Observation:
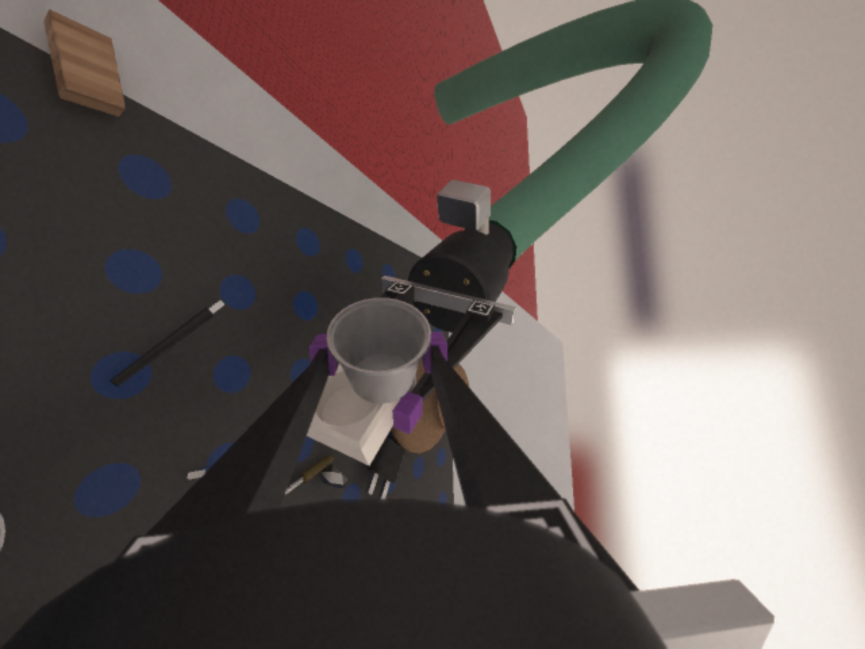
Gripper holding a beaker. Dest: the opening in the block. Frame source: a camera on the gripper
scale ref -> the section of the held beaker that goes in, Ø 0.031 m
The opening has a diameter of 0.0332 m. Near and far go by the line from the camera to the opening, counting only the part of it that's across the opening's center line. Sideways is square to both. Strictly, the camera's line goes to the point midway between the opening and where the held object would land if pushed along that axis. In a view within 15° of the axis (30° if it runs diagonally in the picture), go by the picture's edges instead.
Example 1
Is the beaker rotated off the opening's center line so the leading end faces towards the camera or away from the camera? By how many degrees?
away, 4 deg
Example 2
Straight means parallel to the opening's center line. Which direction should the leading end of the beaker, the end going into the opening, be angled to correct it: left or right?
right
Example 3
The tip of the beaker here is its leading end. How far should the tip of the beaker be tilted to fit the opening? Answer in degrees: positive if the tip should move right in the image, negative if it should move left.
+7°
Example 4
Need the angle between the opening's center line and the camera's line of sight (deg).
37 deg
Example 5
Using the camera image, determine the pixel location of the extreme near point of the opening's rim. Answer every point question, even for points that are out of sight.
[356, 422]
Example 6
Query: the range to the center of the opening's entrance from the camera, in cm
17.5 cm
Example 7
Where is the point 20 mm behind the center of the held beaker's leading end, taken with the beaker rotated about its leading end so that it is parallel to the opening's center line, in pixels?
[374, 350]
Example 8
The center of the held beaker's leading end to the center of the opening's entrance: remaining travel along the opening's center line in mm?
4 mm
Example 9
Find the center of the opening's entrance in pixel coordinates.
[347, 395]
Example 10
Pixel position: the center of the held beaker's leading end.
[382, 376]
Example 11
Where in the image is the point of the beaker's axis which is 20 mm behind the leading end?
[380, 351]
